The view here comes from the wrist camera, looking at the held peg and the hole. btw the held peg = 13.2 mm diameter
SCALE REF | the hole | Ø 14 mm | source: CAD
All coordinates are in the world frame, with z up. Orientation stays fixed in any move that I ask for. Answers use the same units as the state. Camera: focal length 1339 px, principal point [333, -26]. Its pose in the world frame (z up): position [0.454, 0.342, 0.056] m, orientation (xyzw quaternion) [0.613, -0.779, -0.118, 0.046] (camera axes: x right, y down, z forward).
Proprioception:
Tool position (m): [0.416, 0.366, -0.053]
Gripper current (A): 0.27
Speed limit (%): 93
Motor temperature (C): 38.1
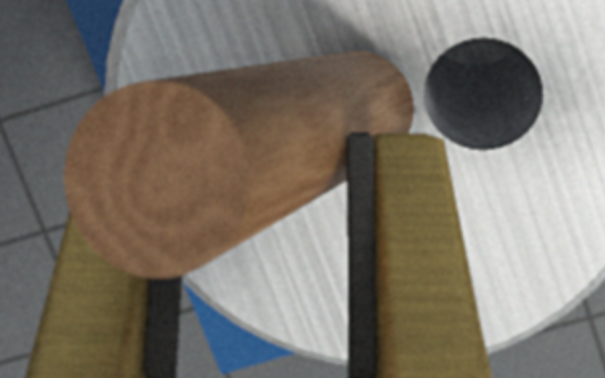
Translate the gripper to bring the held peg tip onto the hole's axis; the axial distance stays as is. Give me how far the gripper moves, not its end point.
[-0.003, -0.014, 0.000]
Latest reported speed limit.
93%
